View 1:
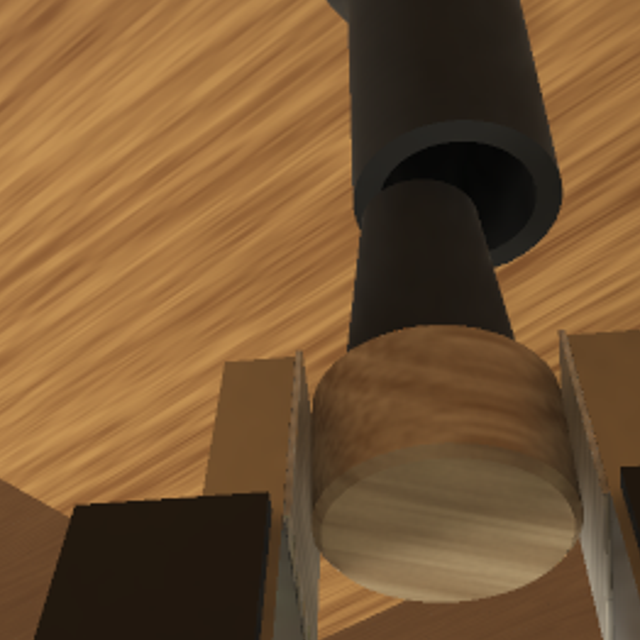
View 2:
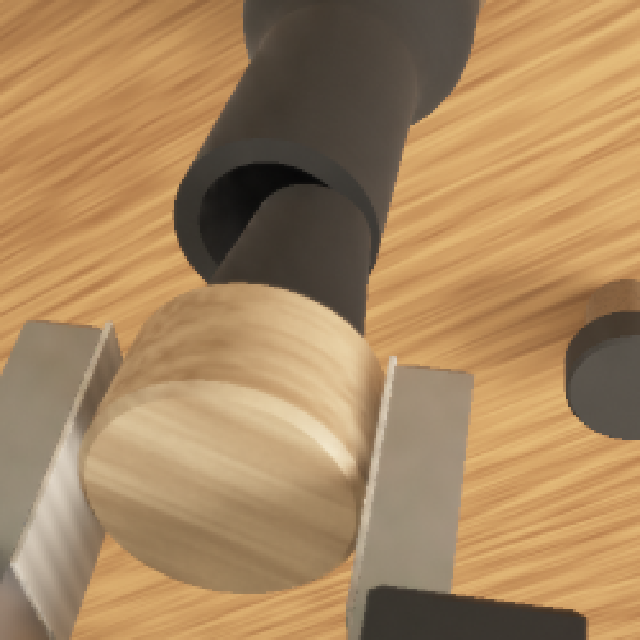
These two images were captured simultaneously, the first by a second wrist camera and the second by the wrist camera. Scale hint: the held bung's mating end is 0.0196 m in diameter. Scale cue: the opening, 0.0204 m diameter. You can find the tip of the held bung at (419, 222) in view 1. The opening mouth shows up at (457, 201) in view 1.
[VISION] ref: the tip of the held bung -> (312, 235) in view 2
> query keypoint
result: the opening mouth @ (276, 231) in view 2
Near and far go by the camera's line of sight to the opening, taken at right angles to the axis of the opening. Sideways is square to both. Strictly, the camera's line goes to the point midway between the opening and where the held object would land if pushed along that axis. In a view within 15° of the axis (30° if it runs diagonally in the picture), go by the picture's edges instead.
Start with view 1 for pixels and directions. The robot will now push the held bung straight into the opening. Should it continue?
Not yet. Move the held bung 5.1 mm right and 1.2 mm closer to the camera. Then slide it straight in.
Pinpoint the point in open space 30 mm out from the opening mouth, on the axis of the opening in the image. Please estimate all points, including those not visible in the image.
(480, 384)
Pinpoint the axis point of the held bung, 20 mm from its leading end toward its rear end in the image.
(430, 340)
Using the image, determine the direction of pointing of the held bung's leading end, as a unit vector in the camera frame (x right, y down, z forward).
[0.01, -0.63, 0.78]
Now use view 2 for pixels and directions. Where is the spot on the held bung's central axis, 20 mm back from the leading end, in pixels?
(278, 332)
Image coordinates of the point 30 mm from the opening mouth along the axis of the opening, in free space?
(215, 382)
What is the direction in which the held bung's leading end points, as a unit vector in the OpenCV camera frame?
[0.10, -0.53, 0.84]
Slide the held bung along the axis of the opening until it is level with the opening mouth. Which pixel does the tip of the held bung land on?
(315, 227)
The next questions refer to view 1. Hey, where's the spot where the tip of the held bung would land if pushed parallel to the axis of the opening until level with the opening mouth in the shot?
(418, 212)
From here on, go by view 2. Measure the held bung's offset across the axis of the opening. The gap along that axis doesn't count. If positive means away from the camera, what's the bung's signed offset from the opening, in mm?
-2.7 mm
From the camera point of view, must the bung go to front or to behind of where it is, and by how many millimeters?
To behind, 2.7 mm
